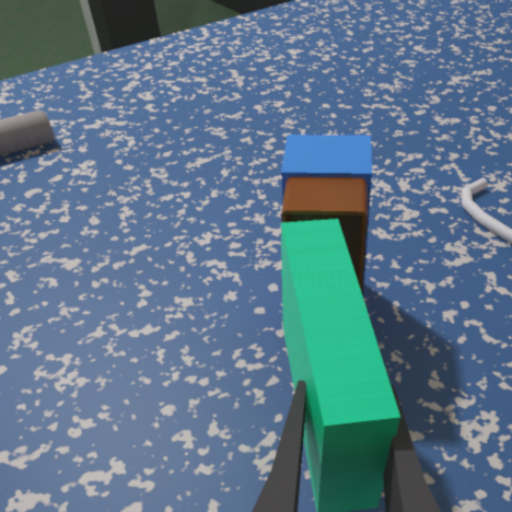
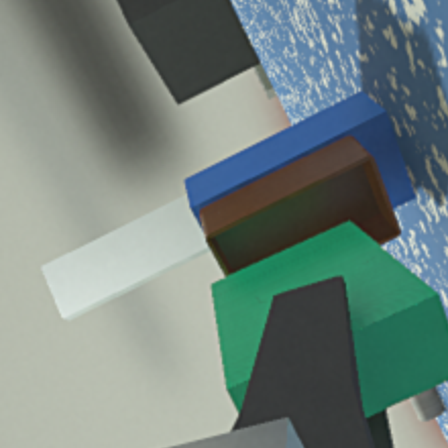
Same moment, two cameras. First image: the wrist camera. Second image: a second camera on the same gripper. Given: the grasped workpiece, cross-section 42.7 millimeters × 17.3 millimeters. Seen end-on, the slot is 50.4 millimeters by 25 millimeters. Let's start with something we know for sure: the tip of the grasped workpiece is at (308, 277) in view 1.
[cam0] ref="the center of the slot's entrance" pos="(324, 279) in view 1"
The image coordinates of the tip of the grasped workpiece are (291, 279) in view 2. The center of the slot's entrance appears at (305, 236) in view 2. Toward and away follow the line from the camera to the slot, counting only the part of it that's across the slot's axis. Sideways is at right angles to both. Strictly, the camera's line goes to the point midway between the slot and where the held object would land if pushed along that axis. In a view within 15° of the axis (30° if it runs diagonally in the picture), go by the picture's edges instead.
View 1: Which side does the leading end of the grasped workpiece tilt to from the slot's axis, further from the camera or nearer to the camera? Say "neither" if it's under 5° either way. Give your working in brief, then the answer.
If it were straight, the grasped workpiece would be seen about 38° from end-on
It's seen about 40° from end-on
Its tail end leans 40 - 38 = 2° further from the camera, so its leading end points nearer to the camera
So: neither
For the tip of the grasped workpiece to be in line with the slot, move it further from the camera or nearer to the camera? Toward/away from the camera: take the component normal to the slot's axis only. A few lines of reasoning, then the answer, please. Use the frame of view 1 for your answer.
View 1: leading end at (308, 277), slot at (324, 279)
View 2: leading end at (291, 279), slot at (305, 236)
Let g be the gap along the axis, d the offset away from view 1's camera, and s the offset to the right in view 1
s ≈ -5.5 mm
In view 1 it looks -0.1 mm out along the axis: 0.61 g + 0.79 d + 0.02 s = -0.1
In view 2 it looks -9.3 mm across the axis (right is positive): 0.99 d + 0.13 s = -9.3
Solving: g = 11.2 mm, d = -8.7 mm
So: Further
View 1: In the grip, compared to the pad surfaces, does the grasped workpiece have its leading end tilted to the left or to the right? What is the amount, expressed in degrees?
Left, 12°
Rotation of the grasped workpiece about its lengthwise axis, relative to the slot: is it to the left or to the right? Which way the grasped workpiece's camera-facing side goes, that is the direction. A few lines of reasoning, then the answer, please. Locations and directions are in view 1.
Across its leading end, its midline runs from (282, 279) to (333, 275)
Matched to the slot, that would run from (282, 280) to (333, 274)
So it's rolled about 2° to the right
So: Right
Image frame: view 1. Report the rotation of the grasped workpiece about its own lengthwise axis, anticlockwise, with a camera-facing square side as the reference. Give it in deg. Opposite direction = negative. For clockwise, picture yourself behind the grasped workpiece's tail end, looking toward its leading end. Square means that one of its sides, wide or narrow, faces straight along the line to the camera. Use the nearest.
-12
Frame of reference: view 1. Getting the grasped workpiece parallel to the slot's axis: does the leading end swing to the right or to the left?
Right
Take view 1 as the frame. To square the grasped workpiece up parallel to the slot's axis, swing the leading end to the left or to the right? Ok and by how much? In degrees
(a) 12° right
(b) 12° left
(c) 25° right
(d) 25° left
a
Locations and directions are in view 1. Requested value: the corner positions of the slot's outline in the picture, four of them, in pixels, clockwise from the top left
(285, 214), (363, 215), (356, 332), (291, 331)
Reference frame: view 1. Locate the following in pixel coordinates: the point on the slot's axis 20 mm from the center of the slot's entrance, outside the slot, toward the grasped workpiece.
(321, 316)
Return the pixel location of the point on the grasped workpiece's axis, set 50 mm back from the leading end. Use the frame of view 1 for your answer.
(335, 393)
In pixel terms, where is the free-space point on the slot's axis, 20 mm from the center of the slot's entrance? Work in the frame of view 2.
(321, 265)
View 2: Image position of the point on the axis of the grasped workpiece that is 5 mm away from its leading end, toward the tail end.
(294, 284)
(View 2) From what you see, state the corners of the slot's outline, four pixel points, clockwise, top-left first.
(209, 238), (370, 159), (397, 233), (246, 306)
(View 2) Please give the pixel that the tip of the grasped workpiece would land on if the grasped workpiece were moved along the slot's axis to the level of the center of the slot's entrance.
(284, 262)
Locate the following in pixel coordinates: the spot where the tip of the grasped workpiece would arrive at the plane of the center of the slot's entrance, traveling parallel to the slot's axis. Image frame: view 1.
(309, 257)
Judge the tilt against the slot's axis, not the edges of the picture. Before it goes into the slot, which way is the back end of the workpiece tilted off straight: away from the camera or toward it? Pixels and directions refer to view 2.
The back end is tilted 12° toward the camera.
